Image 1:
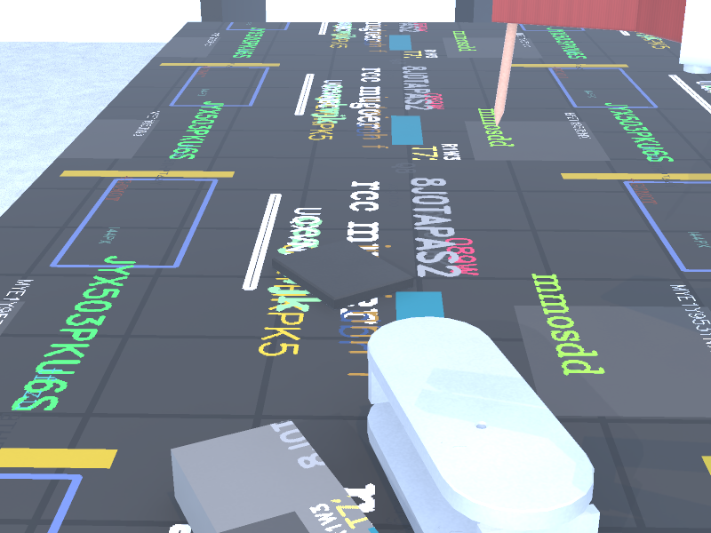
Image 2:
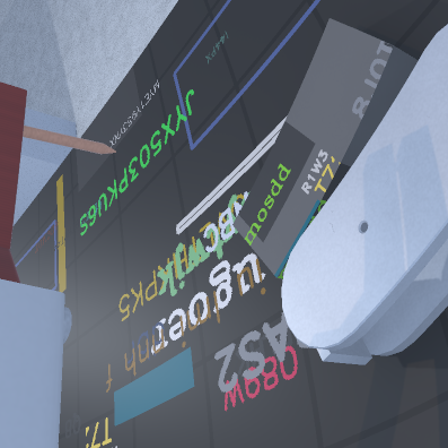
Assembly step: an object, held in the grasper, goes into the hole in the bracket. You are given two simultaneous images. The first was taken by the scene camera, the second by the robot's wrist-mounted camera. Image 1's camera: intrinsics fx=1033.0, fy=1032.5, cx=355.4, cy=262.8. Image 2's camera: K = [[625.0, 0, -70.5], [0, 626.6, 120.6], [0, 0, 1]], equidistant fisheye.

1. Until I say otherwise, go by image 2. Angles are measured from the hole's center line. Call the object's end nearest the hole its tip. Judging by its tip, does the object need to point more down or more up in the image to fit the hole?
down

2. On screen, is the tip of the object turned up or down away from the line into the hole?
up

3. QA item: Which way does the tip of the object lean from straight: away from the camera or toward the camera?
The tip leans 5° away from the camera.

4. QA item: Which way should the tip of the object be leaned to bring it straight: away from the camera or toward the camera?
The tip should be leaned 5° toward the camera.

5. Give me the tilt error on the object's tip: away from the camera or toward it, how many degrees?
Away from the camera, 5°
